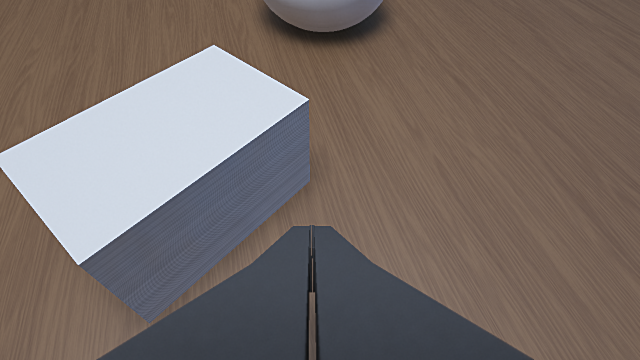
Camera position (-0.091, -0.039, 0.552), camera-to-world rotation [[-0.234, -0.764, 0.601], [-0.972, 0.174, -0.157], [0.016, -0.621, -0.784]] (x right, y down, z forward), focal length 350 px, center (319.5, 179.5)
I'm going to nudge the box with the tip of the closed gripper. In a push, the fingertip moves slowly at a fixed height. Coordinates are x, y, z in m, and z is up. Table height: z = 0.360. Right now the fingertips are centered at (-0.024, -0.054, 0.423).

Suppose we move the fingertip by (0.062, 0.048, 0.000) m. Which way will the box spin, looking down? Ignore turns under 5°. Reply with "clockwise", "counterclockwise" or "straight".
straight

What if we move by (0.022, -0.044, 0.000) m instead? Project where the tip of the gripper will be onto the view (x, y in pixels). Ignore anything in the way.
(394, 183)
